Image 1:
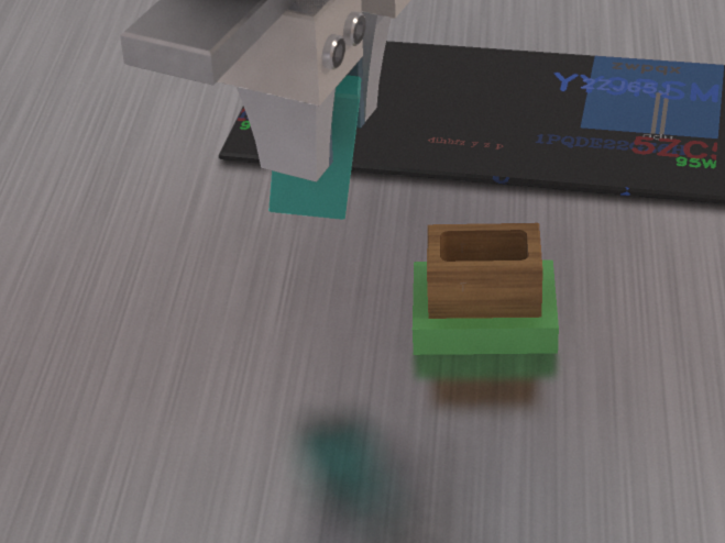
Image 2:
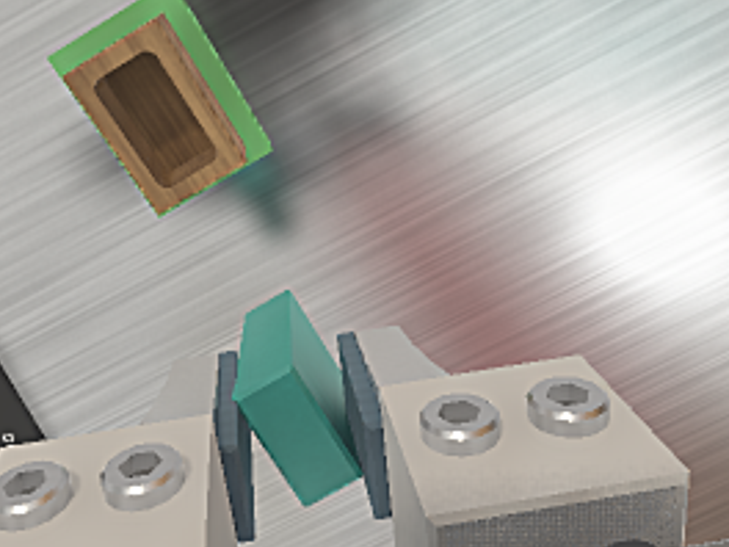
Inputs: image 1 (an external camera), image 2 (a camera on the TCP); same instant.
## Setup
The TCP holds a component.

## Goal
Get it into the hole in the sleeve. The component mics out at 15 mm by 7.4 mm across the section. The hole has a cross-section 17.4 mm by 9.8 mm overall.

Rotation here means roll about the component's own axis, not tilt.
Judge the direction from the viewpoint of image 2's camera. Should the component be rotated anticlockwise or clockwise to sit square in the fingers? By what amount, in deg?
Clockwise, 23°
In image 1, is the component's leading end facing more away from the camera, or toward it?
Away
